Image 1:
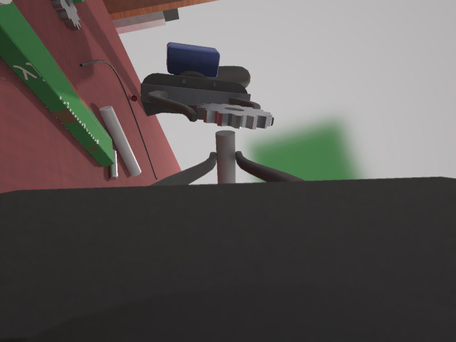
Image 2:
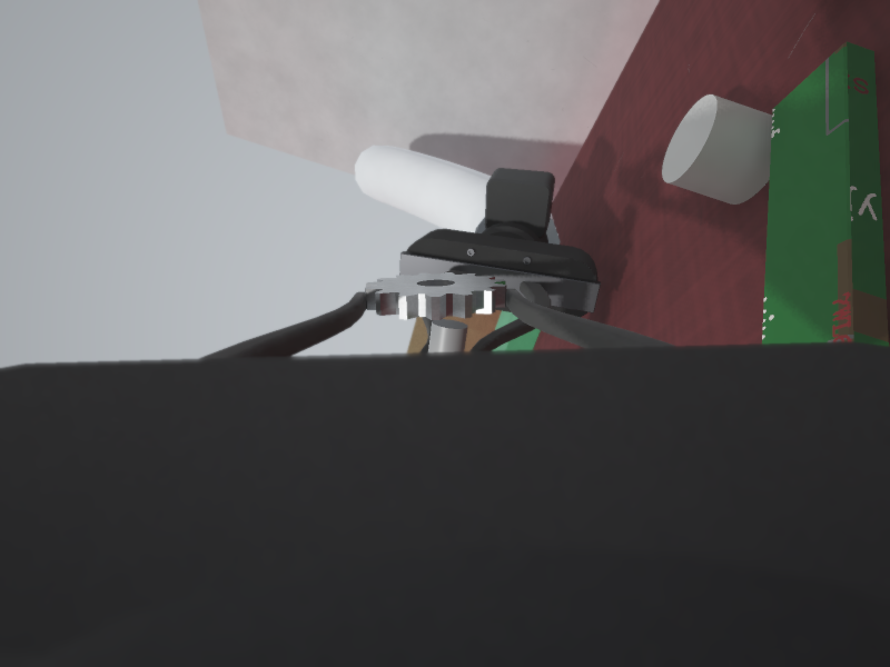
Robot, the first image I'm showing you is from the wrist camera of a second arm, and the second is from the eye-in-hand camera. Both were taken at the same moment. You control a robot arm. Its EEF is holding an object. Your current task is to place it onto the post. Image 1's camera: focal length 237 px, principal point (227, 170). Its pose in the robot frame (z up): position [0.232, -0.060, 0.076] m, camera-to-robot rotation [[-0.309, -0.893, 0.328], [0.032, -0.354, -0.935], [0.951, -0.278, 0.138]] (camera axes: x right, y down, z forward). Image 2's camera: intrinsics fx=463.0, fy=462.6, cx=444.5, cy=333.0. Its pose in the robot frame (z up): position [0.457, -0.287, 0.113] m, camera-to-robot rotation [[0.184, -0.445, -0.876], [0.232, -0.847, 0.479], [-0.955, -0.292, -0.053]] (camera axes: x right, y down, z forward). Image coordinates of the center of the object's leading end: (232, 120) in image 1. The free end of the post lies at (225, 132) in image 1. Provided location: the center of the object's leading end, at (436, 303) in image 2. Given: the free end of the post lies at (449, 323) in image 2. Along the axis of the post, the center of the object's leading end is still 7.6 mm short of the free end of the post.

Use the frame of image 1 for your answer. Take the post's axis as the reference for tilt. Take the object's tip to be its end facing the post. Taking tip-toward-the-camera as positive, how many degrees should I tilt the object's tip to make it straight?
-3 degrees

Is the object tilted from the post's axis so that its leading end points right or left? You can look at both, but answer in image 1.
Left

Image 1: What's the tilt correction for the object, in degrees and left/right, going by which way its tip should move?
8° right

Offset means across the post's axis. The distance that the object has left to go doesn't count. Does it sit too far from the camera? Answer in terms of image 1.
Yes.

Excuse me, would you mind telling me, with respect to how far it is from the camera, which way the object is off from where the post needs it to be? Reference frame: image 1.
Too far from the camera
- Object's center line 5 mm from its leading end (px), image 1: (233, 112)
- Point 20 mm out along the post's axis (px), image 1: (224, 102)
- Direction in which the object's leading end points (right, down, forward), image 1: [-0.11, 0.92, 0.37]
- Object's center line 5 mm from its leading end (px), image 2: (436, 289)
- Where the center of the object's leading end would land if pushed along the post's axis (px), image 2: (433, 323)
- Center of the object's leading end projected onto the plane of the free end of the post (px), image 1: (233, 131)
